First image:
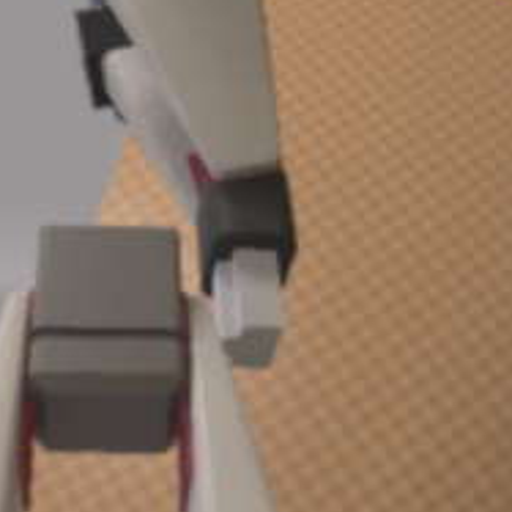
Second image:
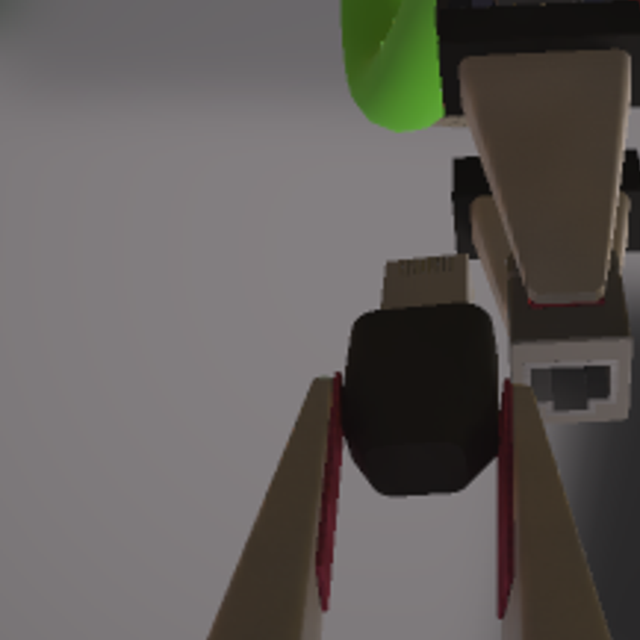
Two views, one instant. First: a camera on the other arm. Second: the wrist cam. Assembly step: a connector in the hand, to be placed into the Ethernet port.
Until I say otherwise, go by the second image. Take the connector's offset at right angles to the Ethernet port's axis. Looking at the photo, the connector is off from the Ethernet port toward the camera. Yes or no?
Yes

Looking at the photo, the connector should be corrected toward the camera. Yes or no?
No
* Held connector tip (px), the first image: (255, 349)
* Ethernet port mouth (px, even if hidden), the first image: (108, 268)
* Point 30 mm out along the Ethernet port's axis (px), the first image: (111, 115)
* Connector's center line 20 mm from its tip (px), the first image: (246, 247)
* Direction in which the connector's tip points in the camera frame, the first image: [-0.02, 0.75, -0.66]
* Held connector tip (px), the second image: (430, 274)
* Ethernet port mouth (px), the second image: (570, 383)
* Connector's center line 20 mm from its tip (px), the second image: (424, 371)
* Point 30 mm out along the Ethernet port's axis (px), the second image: (582, 537)
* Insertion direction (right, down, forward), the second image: [0.07, -0.60, 0.80]
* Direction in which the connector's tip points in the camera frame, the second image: [0.07, -0.60, 0.80]
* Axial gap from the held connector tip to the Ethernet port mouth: 0 mm
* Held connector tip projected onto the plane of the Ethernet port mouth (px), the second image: (430, 274)
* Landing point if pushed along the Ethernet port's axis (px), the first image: (255, 349)
